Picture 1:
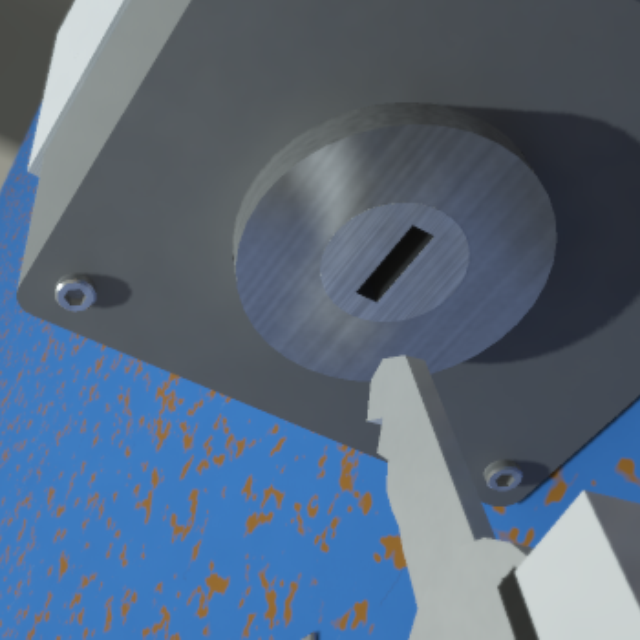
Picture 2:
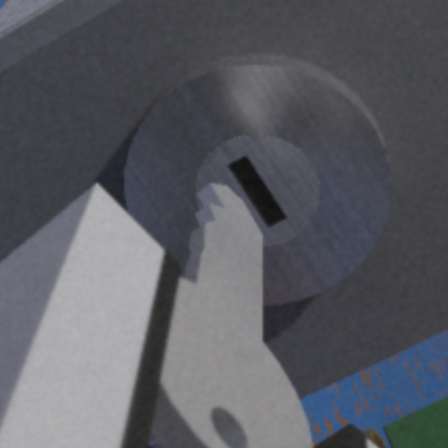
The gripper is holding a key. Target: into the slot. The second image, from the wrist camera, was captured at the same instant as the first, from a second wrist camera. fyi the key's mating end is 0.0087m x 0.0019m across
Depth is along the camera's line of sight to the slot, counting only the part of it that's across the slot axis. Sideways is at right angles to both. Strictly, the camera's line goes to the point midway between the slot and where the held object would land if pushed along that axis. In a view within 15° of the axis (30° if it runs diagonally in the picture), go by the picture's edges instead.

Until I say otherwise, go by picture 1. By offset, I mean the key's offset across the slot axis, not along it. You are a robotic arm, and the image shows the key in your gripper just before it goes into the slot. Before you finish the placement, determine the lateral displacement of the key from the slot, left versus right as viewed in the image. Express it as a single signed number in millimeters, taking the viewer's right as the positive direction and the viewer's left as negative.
-3.8 mm
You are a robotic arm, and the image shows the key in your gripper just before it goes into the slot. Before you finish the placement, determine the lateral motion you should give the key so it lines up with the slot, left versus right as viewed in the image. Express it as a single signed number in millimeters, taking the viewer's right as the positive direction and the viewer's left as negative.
+3.8 mm
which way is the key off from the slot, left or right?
left
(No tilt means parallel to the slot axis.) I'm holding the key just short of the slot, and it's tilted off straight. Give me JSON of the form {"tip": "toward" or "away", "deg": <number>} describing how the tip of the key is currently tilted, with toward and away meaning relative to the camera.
{"tip": "away", "deg": 2}
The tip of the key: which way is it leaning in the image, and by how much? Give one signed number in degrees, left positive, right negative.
2°
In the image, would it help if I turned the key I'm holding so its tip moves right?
Yes
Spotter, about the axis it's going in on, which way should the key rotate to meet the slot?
Clockwise
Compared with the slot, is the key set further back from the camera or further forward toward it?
Further back
